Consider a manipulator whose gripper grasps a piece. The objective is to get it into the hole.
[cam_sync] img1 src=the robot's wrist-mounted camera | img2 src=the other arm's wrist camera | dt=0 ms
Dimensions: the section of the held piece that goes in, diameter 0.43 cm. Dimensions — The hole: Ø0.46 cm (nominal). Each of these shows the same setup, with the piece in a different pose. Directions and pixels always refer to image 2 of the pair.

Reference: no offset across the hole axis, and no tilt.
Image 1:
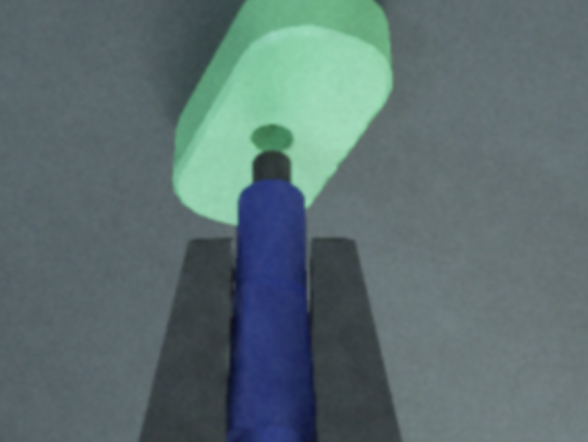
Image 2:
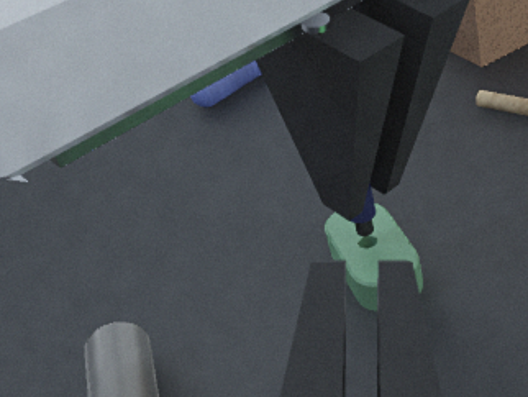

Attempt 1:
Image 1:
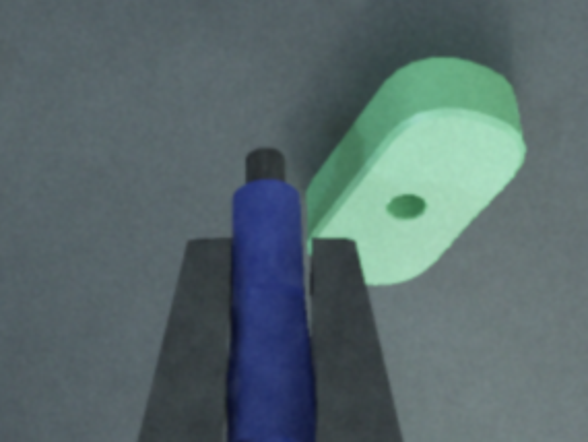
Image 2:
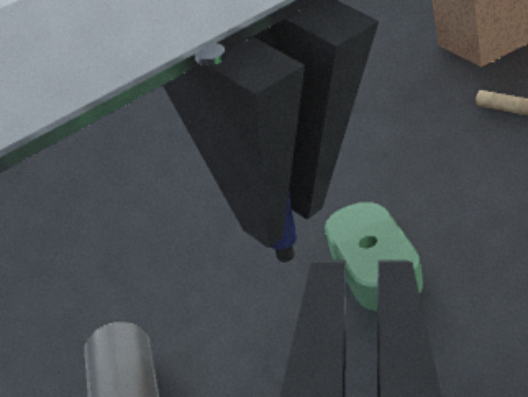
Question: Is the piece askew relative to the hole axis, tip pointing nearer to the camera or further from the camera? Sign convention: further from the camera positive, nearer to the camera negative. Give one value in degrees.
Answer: 2.0
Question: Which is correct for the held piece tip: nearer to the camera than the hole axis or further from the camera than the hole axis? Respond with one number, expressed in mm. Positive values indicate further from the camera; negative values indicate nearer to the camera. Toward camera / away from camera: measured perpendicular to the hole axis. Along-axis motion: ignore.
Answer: 0.0

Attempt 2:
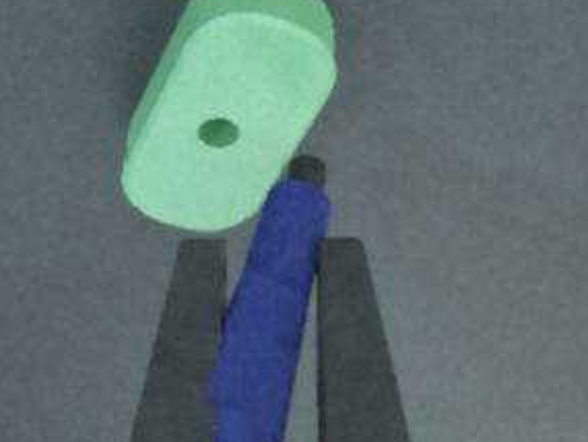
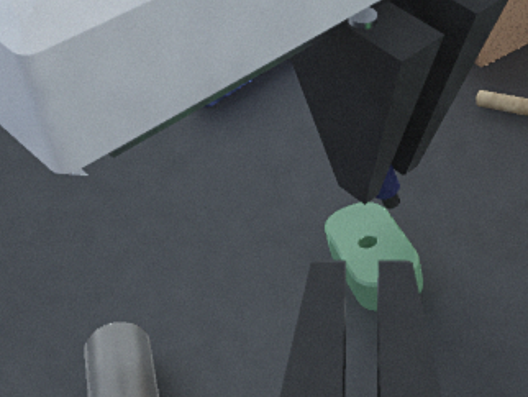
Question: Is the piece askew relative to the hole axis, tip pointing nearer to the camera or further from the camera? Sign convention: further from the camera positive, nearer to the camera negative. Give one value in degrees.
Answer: 9.1
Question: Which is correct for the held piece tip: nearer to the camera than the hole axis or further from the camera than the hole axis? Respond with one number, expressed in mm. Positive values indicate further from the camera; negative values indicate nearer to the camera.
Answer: 6.1

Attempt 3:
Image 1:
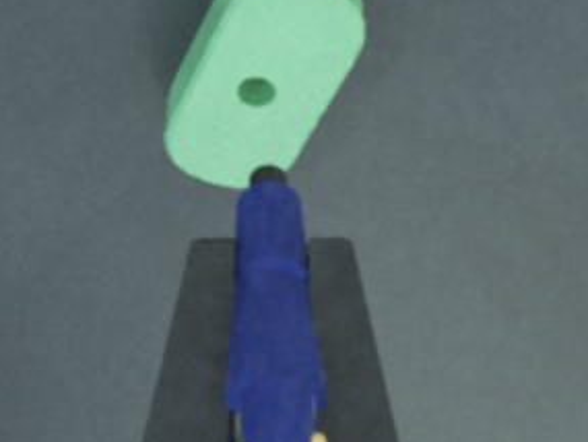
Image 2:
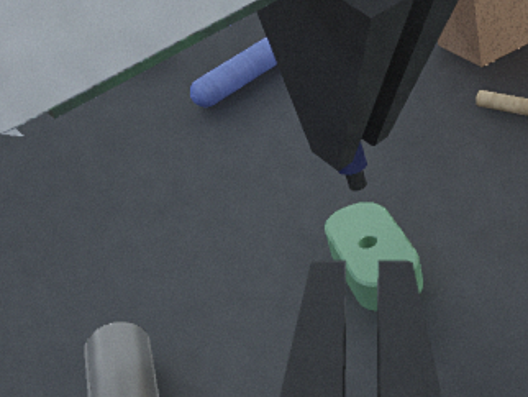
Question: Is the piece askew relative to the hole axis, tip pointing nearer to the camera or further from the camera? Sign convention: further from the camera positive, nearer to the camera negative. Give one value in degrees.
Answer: -6.8
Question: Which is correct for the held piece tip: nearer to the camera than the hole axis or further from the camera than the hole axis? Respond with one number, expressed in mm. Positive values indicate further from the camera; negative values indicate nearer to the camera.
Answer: 1.3
